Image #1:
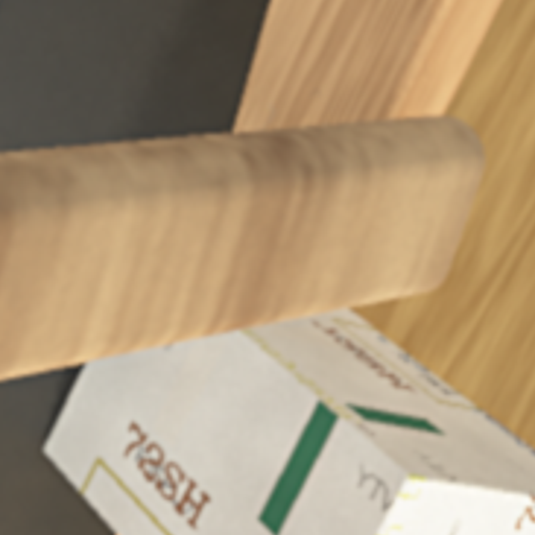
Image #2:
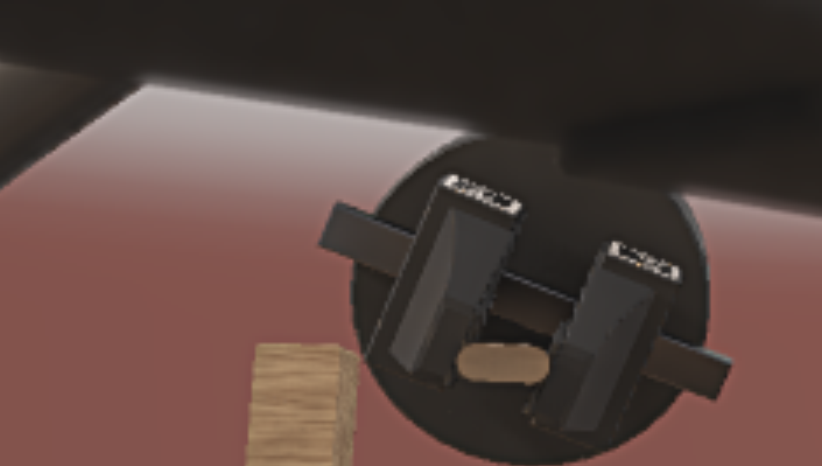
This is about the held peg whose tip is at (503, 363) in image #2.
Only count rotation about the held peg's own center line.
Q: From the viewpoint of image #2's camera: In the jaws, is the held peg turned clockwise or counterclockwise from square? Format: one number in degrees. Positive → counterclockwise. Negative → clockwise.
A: 18.9

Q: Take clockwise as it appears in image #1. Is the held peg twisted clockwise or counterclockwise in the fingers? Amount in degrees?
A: clockwise, 18.9 deg
